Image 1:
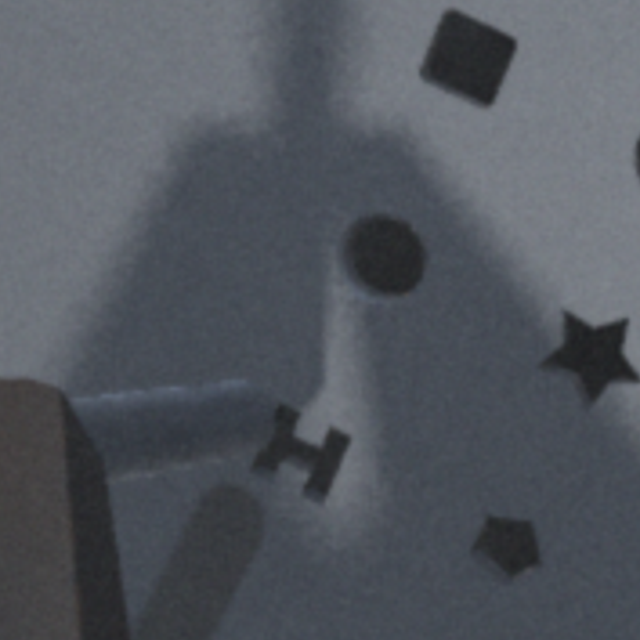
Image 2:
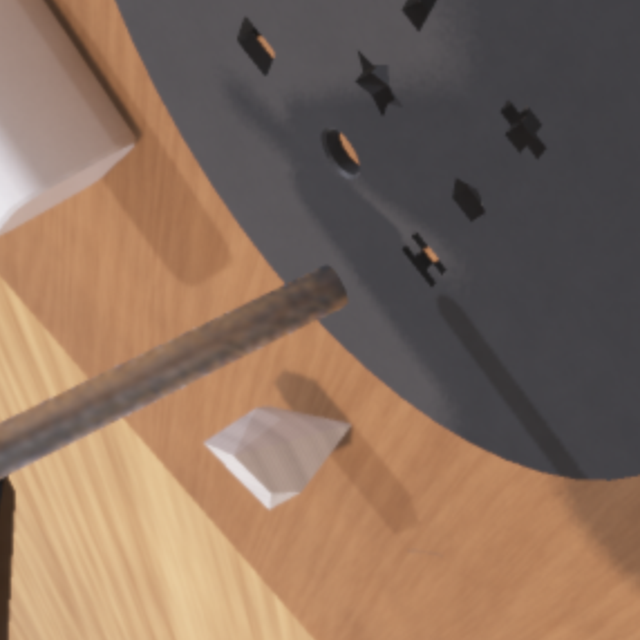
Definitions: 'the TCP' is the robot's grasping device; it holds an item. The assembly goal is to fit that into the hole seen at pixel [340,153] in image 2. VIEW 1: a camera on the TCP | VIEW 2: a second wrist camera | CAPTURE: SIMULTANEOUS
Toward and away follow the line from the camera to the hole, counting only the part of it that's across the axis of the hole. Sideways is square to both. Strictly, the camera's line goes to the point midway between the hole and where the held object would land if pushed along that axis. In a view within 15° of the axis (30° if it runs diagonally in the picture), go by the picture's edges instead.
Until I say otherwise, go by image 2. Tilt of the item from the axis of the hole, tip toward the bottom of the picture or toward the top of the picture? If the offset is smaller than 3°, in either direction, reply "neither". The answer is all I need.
Down

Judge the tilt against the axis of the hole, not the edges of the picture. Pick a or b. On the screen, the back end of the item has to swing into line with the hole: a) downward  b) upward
a

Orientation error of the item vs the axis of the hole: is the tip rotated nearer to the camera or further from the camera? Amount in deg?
Nearer, 5.3°

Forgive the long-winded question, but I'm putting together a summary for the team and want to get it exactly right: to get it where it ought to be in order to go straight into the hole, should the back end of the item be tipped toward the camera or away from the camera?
Toward

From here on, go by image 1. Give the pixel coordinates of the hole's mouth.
(383, 260)

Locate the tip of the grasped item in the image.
(238, 419)

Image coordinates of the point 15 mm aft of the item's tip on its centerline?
(128, 435)

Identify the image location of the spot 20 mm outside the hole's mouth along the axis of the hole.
(263, 319)

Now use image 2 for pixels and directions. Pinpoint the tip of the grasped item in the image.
(335, 285)

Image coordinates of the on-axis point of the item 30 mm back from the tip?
(17, 442)

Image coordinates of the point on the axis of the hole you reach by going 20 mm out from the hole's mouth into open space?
(158, 264)

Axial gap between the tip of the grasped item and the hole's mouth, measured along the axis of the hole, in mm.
7.5 mm

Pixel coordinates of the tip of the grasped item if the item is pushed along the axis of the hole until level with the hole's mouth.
(397, 244)

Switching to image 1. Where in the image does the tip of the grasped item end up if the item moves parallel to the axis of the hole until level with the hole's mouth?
(284, 392)
